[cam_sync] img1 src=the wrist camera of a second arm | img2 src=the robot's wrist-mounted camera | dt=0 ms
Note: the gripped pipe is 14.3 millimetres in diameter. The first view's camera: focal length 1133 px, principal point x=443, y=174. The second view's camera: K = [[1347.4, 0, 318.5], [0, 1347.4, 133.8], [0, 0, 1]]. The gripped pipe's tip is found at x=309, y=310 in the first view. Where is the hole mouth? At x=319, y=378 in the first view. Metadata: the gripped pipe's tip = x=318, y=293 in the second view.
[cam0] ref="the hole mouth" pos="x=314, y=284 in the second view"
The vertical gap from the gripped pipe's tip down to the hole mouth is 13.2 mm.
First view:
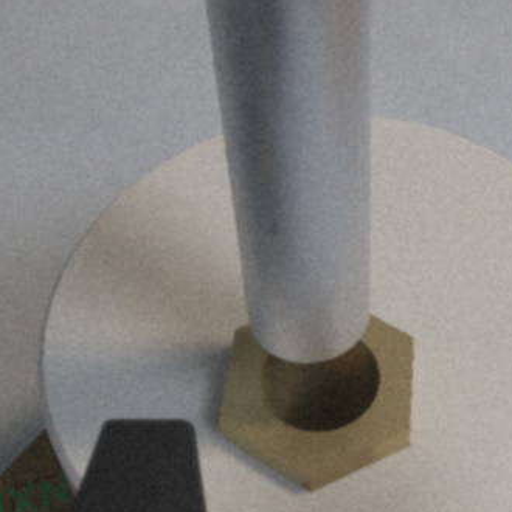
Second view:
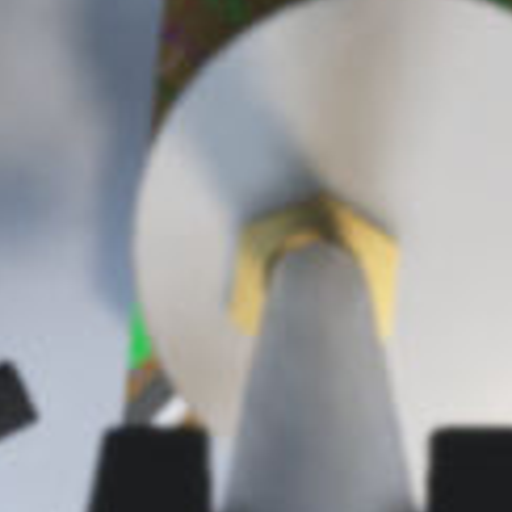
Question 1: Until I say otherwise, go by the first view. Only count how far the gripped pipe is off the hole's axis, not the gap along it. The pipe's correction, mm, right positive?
0.8 mm
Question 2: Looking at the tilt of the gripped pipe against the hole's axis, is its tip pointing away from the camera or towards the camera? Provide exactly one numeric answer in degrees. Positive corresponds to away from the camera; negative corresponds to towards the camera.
0
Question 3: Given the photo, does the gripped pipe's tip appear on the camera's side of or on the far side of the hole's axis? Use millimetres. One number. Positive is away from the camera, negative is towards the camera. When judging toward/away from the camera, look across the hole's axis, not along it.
1.2
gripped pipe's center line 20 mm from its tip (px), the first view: x=302, y=201
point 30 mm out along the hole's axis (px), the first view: x=311, y=228
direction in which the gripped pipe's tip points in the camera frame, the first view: [-0.05, 0.66, 0.75]
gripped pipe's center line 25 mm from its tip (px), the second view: x=318, y=333
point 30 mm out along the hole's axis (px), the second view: x=314, y=329
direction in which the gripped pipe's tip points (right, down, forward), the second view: [0.00, -0.07, 1.00]
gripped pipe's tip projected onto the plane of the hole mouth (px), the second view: x=318, y=275
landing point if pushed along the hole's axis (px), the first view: x=313, y=370
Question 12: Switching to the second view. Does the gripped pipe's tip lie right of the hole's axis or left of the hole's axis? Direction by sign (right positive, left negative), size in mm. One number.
0.6
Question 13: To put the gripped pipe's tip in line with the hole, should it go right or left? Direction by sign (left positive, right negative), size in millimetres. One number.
0.6
